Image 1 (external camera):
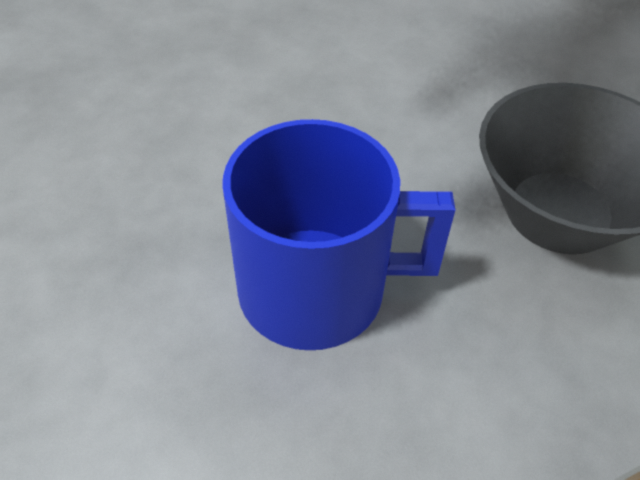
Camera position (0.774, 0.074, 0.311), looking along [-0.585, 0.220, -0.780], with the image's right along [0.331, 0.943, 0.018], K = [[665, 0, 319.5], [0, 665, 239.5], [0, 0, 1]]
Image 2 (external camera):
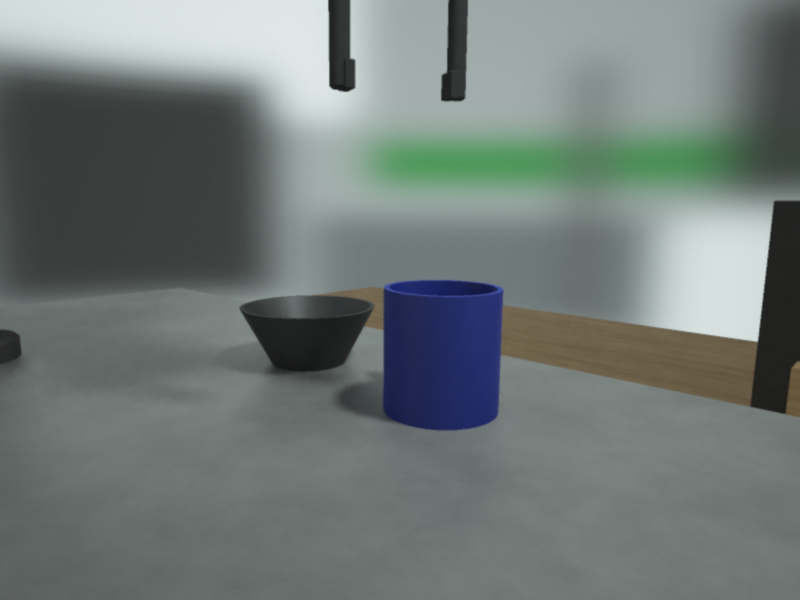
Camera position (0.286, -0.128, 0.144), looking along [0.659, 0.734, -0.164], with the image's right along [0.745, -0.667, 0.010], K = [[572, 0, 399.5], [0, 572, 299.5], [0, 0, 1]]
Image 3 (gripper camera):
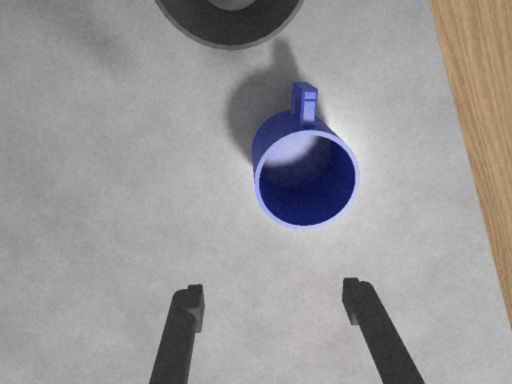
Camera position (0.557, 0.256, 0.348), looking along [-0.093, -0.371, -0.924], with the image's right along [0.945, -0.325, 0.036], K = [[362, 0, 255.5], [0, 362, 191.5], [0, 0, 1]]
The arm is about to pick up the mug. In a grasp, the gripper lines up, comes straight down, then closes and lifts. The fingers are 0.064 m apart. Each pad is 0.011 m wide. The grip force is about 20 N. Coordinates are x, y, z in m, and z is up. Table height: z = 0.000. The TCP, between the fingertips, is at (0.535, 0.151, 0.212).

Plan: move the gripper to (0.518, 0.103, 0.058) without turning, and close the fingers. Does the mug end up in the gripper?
No.
